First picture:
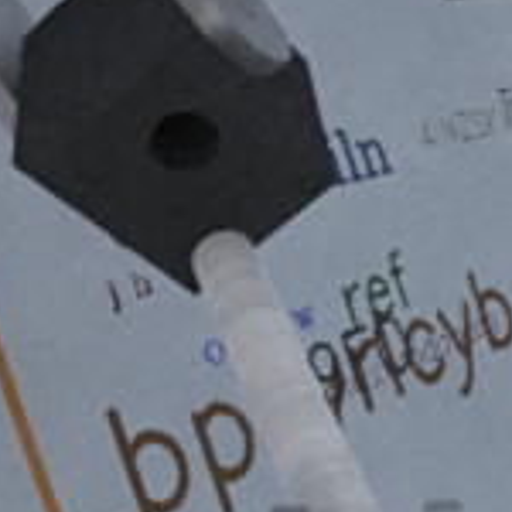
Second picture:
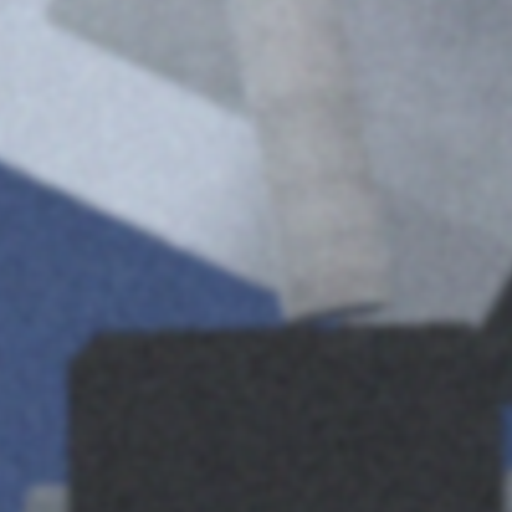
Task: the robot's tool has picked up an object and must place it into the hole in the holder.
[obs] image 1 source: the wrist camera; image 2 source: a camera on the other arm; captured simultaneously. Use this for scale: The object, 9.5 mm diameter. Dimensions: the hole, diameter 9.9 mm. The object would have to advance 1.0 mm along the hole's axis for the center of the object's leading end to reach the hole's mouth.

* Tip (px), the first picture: (223, 256)
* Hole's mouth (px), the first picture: (185, 142)
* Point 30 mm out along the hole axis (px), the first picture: (198, 279)
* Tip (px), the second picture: (340, 313)
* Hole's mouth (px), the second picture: (214, 328)
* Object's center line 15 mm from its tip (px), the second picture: (311, 143)
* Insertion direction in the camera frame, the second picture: [0.03, 1.00, -0.08]
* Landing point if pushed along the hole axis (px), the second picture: (341, 325)
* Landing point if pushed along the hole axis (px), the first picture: (222, 252)
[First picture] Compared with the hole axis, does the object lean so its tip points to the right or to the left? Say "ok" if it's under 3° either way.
Left
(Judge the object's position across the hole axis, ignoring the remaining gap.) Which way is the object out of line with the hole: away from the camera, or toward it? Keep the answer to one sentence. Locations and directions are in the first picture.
It is out of line away from the camera.
